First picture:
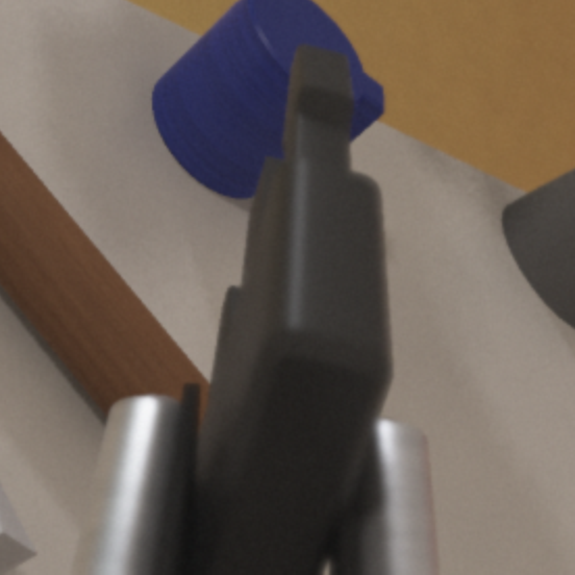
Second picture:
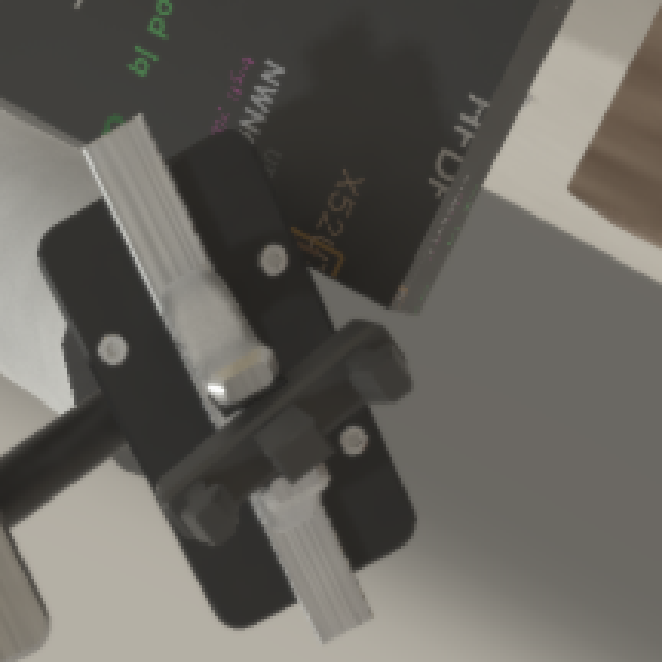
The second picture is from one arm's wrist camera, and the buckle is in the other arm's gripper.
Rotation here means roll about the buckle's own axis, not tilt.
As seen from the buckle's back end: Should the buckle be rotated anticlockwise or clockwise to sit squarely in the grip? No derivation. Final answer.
anticlockwise
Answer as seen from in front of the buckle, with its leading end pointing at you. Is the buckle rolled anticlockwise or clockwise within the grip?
anticlockwise
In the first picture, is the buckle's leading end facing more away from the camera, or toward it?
away
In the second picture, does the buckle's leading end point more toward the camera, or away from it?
toward
